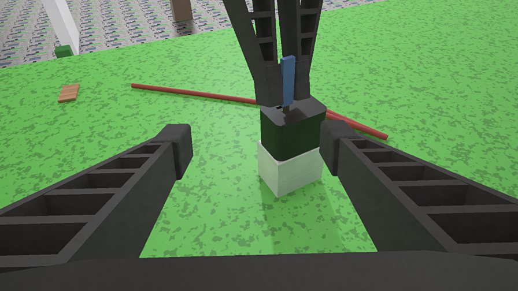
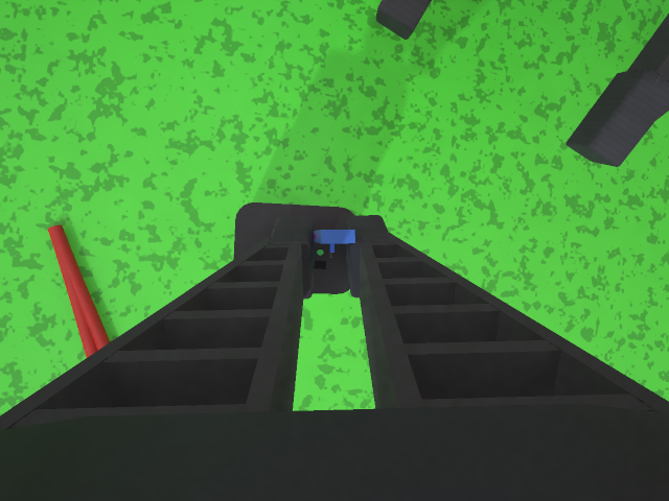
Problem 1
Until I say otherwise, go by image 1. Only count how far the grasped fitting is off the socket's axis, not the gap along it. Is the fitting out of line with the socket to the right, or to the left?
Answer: right
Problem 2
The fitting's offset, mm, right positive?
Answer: 4 mm
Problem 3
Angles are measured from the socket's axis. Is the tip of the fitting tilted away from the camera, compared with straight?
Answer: No
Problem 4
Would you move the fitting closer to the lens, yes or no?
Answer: No
